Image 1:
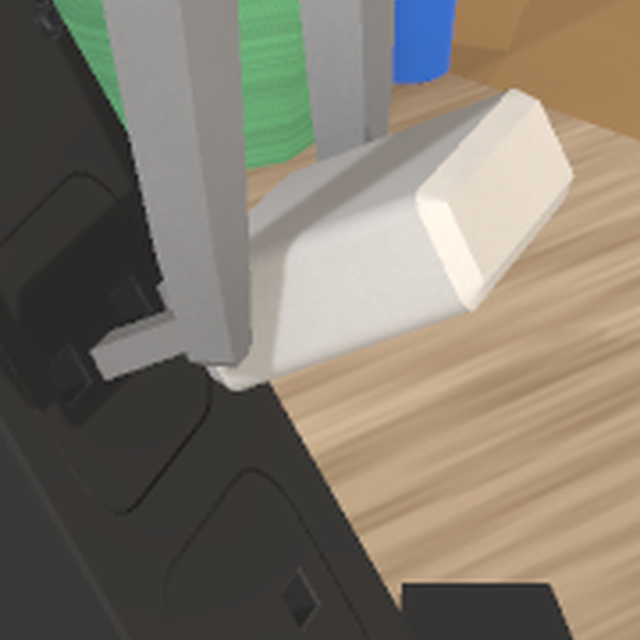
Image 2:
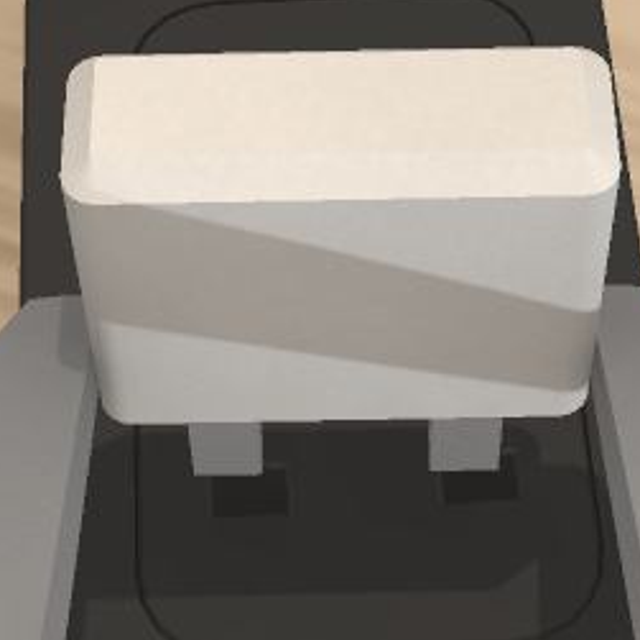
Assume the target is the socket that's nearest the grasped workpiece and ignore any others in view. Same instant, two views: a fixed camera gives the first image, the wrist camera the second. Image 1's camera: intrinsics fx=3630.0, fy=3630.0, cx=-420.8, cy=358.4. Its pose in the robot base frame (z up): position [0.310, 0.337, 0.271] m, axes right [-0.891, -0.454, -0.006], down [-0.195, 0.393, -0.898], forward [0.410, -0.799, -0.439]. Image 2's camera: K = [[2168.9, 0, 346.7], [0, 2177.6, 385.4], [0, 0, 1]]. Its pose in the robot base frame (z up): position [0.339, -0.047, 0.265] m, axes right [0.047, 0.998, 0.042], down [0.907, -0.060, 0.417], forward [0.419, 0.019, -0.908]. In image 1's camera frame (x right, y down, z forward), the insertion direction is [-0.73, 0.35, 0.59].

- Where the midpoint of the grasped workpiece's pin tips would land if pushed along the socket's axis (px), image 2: (346, 479)
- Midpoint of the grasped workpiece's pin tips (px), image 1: (137, 324)
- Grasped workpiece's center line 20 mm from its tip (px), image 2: (343, 333)

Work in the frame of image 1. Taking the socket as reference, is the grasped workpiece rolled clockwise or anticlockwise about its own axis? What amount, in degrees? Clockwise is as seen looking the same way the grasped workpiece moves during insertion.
Clockwise, 3°

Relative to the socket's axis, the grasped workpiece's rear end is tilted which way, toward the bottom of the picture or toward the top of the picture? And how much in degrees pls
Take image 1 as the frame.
Down, 3°
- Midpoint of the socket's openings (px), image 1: (101, 338)
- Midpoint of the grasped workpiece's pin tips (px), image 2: (345, 457)
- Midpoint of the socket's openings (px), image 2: (364, 483)

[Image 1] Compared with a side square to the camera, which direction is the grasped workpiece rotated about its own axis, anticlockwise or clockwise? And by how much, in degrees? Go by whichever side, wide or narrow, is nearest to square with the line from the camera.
Anticlockwise, 12°
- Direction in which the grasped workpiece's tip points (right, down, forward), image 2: [0.01, 0.56, 0.83]
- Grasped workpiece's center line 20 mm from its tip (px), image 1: (281, 272)
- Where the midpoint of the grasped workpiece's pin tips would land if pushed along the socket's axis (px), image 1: (108, 337)
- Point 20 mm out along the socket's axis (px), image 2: (362, 375)

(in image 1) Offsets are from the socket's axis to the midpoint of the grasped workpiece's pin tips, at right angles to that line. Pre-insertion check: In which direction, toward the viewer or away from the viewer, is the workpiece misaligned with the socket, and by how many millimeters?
Away from the viewer, 1.8 mm

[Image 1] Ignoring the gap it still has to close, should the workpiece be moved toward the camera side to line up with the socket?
Yes

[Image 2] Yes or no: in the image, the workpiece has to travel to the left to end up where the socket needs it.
No

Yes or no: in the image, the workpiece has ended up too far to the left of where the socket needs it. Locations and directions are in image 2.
Yes

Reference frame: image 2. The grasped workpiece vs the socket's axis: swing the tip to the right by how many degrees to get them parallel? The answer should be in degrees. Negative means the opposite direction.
0
